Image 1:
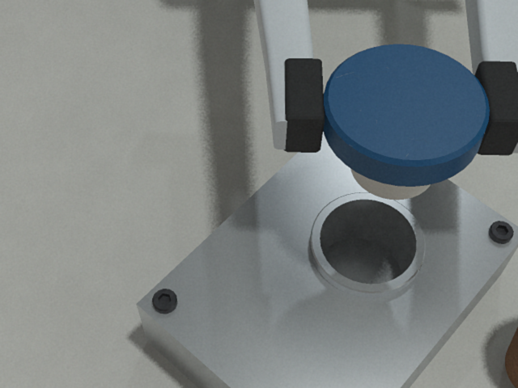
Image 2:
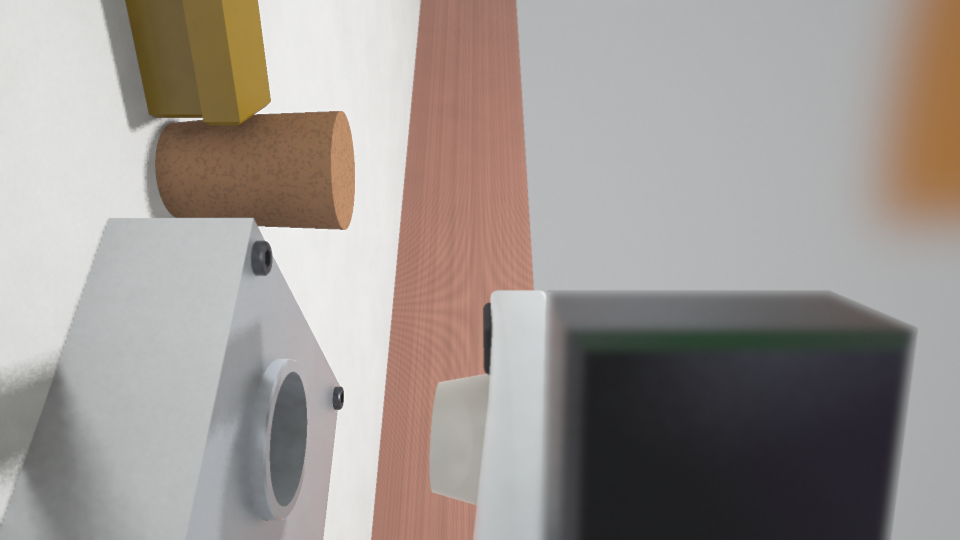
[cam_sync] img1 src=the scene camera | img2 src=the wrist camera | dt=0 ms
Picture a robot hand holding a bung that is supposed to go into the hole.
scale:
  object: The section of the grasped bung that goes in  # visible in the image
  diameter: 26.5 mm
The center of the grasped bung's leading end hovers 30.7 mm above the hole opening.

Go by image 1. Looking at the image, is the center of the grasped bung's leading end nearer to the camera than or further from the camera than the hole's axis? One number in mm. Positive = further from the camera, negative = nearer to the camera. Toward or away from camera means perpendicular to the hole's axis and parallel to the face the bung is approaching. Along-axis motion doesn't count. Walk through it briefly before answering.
Image 1: leading end at [392, 165], hole at [368, 240]
Image 2: leading end at [436, 436], hole at [290, 437]
Let g be the gap along the axis, d the offset away from image 1's camera, and s the offset to the right in image 1
s ≈ 1.0 mm
In image 1 it looks 19.7 mm out along the axis: 0.5 g + 0.87 d = 19.7
In image 2 it looks 28.2 mm out along the axis: 0.96 g - 0.26 d - 0.04 s = 28.2
Solving: g = 30.8 mm, d = 5.0 mm
So: 5.0

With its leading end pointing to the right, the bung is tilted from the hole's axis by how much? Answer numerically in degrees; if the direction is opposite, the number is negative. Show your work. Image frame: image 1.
Leading end at [392, 165]
20 mm back along its center line: [403, 111]
If it were straight, that would be at [406, 115]
The difference has a component of 3.6 px to the left
At about 4.43 px/mm, that's 3.6 / 4.43 = 0.8 mm
Its rear end leans asin(0.8 / 20) = 2° that way, so its leading end points to the right
So: 2

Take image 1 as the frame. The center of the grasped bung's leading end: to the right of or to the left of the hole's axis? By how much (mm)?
right, 1.0 mm

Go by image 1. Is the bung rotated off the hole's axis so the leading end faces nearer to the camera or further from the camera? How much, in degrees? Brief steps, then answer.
If it were straight, the bung would be seen about 36° from end-on
It's seen about 39° from end-on
Its rear end leans 39 - 36 = 3° further from the camera, so its leading end points nearer to the camera
So: nearer, 3°
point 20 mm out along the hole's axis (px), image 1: [378, 202]
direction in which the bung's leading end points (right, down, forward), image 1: [0.01, 0.58, 0.81]
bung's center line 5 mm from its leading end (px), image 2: [461, 437]
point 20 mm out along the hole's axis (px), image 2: [386, 437]
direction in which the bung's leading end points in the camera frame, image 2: [-1.00, -0.03, 0.05]
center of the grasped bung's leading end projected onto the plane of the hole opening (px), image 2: [283, 436]
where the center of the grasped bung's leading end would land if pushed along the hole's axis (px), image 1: [375, 226]

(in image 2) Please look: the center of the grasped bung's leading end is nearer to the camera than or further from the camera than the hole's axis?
nearer

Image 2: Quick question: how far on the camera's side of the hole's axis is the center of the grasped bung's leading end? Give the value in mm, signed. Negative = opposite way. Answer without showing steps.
5.1
